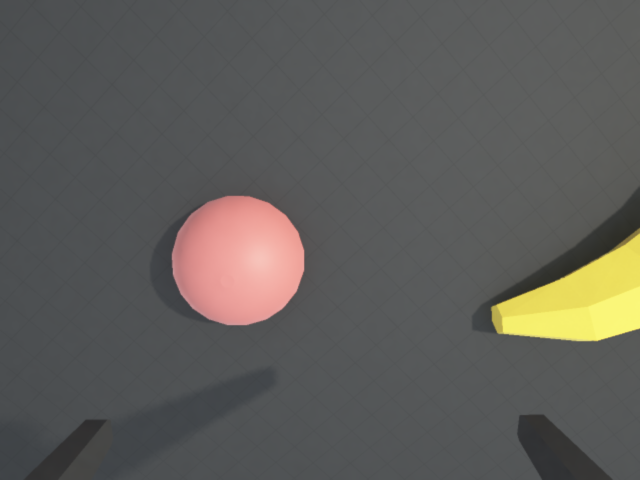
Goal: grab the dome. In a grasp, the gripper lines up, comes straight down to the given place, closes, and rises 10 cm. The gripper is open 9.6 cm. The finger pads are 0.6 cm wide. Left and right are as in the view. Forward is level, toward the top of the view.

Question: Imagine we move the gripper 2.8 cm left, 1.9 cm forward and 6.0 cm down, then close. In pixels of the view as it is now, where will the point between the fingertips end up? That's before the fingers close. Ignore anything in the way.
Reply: [237, 271]

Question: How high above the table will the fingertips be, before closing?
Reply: 1.6 cm

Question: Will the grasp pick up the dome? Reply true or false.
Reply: false

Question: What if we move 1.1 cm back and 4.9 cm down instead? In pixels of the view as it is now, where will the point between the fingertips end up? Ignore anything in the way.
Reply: [315, 362]

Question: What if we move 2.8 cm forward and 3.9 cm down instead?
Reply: [315, 265]

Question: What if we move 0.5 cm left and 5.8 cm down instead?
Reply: [302, 321]

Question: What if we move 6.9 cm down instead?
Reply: [316, 309]

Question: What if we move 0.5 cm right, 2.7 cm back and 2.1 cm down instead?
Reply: [331, 458]

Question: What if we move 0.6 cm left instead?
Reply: [292, 425]

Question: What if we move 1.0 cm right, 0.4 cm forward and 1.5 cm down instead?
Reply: [351, 374]
